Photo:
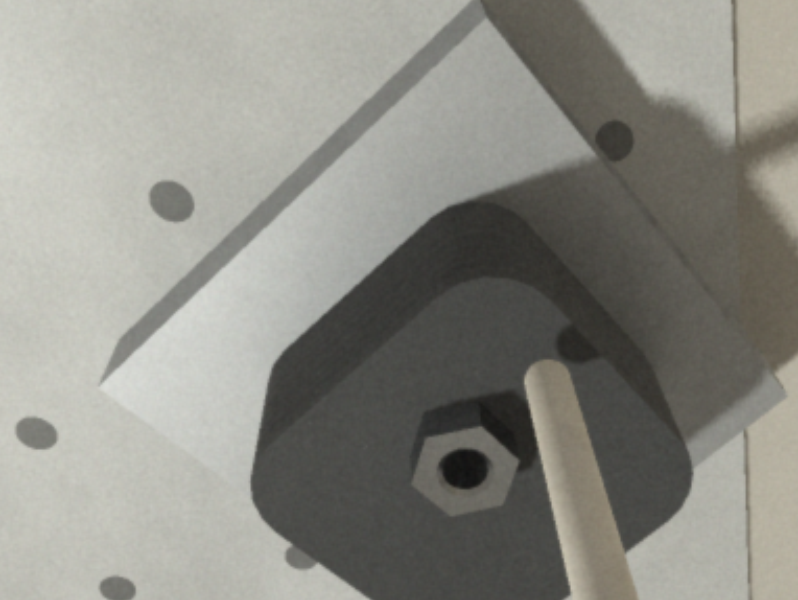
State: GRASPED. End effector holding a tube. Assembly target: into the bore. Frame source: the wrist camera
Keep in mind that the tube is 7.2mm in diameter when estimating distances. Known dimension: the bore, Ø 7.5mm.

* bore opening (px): (465, 472)
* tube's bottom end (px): (547, 381)
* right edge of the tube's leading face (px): (570, 377)
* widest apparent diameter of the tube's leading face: 46 px
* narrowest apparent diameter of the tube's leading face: 42 px
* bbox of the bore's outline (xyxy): [442, 452, 488, 491]
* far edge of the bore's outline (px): (469, 491)
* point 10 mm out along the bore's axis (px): (469, 506)
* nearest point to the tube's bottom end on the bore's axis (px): (465, 473)
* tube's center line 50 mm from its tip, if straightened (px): (597, 575)
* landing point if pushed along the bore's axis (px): (547, 380)
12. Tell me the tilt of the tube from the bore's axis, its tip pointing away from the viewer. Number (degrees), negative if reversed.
2.4
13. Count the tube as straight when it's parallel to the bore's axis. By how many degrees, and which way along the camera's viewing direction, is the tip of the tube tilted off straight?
2.4° away from the camera
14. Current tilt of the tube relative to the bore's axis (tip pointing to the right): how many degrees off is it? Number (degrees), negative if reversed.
0.0
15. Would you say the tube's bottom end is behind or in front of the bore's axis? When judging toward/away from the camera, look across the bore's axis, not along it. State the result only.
in front
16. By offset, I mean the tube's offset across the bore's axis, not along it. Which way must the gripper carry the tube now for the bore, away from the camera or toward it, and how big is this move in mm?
Away from the camera, 14 mm.
